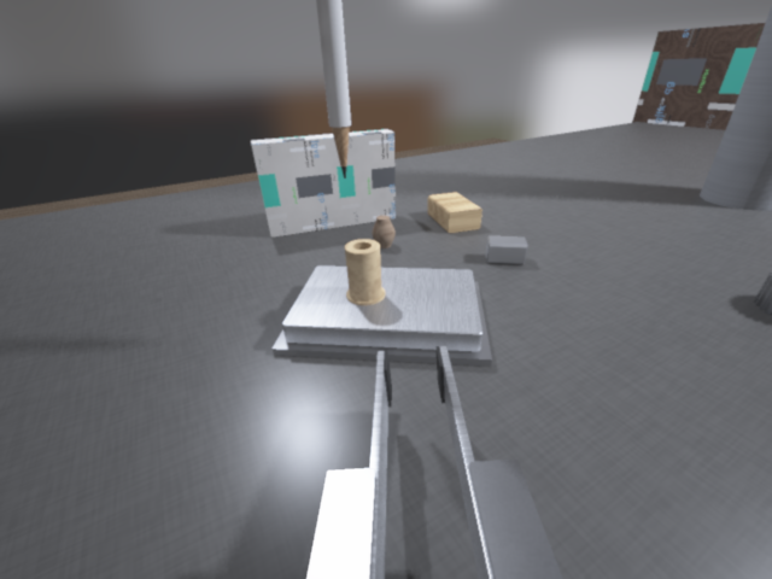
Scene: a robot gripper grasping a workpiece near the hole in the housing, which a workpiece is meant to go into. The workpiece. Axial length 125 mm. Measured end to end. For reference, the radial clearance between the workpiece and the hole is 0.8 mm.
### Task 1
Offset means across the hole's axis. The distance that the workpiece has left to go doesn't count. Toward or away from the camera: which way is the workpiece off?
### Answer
Toward the camera
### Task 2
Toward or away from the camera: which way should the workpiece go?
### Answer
Away from the camera
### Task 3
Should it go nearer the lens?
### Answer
No
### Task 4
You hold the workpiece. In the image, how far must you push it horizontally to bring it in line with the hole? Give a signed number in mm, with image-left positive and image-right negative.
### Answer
-6.1 mm
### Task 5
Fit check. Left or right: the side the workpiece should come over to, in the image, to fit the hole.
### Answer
Right
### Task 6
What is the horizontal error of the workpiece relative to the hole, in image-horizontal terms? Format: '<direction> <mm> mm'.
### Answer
left 6.1 mm
